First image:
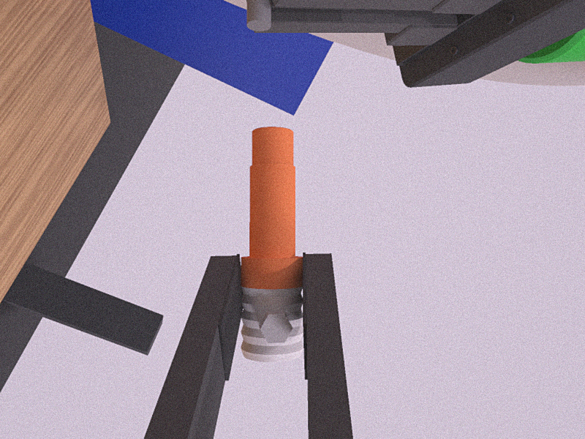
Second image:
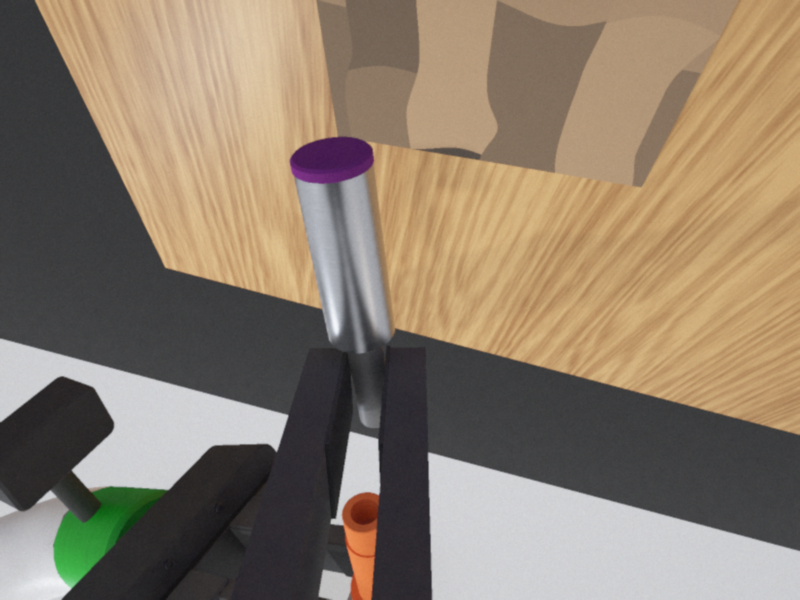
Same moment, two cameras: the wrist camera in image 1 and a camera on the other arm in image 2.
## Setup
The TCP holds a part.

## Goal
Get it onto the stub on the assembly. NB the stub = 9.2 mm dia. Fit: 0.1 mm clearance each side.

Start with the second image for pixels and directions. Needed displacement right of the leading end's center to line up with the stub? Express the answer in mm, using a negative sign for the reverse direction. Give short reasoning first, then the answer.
Leading end at (364, 511), stub at (376, 415)
Gap along the axis ≈ 42.4 mm
Pushed straight on, it lands at (345, 422)
Its miss has a component of 32.0 px left
Scale that way ≈ 3.59 px/mm
Offset = 32.0 / 3.59 = 8.9 mm
So: +8.9
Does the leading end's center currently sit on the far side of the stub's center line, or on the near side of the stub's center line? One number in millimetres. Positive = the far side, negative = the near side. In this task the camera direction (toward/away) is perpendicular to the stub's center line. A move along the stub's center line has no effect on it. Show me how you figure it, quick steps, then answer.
The second image: leading end at (364, 511), stub at (376, 415)
The first image: leading end at (272, 131), stub at (258, 25)
Let g be the gap along the axis, d the offset away from the second image's camera, and s the offset to the right in the second image
s ≈ -8.9 mm
In the second image it looks 29.2 mm out along the axis: 0.68 g - 0.73 d - 0.03 s = 29.2
In the first image it looks 5.2 mm across the axis (right is positive): -0.83 d - 0.56 s = 5.2
Solving: g = 42.3 mm, d = -0.3 mm
So: -0.3
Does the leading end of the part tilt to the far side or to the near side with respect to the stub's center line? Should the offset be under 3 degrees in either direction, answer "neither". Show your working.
Leading end at (364, 511)
20 mm back along its center line: (372, 545)
If it were straight, that would be at (372, 545)
The difference has a component of 0.0 px to the near side
At about 2.68 px/mm, that's 0.0 / 2.68 = 0.0 mm
Its rear end leans asin(0.0 / 20) = 0° that way
So: neither
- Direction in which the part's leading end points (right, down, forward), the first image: [0.00, -1.00, 0.04]
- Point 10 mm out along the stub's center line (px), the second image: (380, 438)
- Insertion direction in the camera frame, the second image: [-0.09, -0.79, -0.60]
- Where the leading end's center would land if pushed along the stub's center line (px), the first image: (273, 17)
